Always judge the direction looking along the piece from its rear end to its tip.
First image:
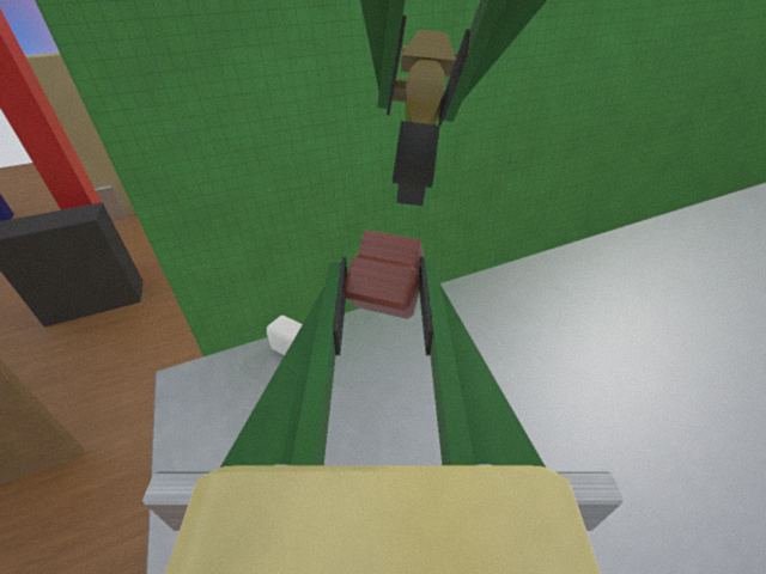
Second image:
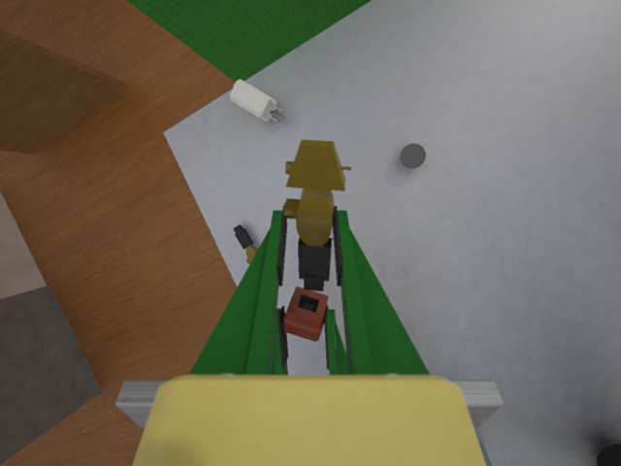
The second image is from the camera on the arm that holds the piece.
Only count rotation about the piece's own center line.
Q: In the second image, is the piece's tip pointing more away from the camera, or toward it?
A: Away

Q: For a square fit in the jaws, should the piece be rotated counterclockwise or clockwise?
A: Counterclockwise
